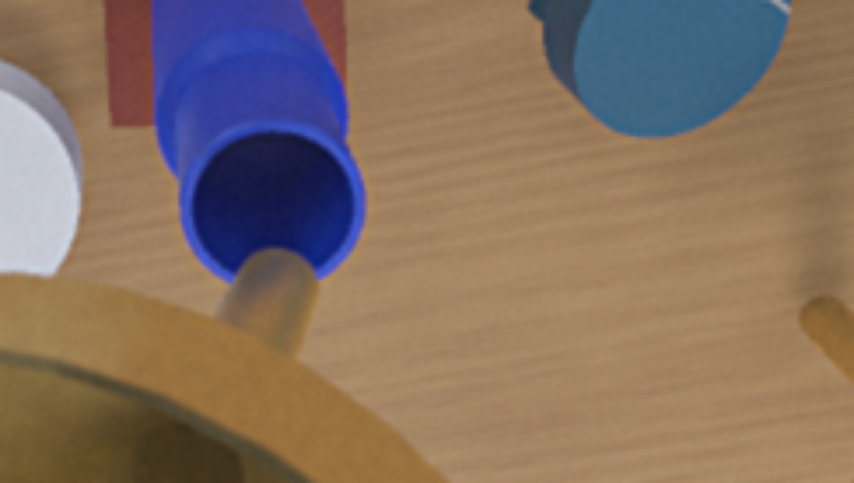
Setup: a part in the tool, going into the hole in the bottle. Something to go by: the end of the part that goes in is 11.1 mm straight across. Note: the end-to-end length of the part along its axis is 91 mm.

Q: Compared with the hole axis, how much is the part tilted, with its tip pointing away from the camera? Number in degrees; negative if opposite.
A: 4

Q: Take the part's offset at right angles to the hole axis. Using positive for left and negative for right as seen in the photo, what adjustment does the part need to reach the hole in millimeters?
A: -1 mm

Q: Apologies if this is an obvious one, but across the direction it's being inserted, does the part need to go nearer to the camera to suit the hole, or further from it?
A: nearer

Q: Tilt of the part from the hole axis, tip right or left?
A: right

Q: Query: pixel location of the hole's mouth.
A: (272, 208)

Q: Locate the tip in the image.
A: (278, 287)

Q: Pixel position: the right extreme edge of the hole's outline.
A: (353, 190)

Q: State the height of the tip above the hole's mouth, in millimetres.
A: 10 mm

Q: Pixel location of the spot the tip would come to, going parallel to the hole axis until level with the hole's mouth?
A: (270, 253)

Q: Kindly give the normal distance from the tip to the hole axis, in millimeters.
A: 5 mm
